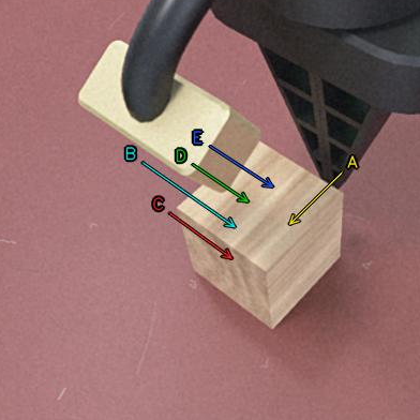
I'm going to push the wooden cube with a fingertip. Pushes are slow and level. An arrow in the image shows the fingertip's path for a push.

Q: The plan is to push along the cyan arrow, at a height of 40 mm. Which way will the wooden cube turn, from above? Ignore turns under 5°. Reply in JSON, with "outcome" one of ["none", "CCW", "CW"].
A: {"outcome": "CCW"}
